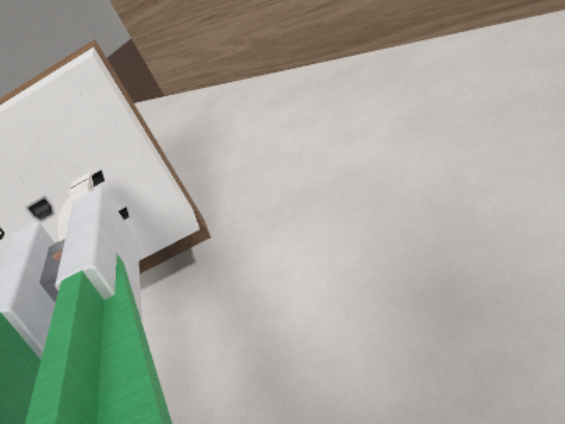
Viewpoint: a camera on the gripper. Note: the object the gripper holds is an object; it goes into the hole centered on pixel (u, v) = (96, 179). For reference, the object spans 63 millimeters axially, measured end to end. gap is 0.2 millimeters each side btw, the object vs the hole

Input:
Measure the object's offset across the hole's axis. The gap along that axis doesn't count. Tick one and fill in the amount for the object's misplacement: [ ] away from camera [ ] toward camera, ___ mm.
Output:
Toward camera, 7 mm
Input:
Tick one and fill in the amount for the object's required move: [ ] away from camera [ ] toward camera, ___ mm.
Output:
Away from camera, 7 mm
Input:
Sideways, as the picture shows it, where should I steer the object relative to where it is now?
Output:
Further right
